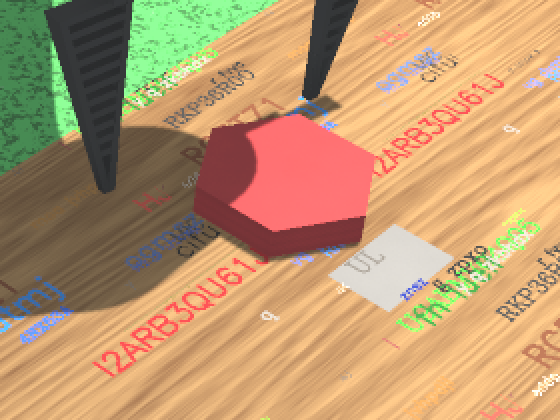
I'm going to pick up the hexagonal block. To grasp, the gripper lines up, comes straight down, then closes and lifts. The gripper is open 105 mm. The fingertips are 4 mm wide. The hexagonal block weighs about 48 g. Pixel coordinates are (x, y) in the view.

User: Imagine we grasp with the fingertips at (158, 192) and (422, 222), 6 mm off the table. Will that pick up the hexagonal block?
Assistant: Yes
